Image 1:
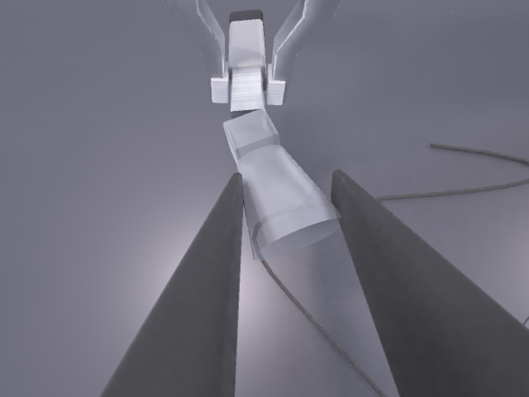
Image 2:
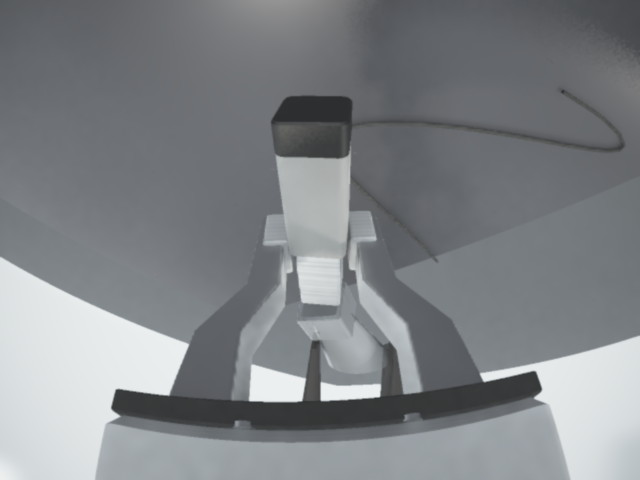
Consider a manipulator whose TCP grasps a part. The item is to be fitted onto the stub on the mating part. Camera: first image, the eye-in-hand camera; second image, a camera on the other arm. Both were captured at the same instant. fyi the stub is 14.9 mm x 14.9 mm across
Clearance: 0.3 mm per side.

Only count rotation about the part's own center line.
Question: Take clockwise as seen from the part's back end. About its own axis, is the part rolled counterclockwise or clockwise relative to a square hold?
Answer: Counterclockwise
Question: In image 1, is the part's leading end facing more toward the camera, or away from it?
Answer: Away
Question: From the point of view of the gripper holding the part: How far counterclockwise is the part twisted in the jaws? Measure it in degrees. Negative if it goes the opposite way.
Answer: 6
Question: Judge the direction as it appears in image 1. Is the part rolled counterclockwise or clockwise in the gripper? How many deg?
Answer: Counterclockwise, 6°
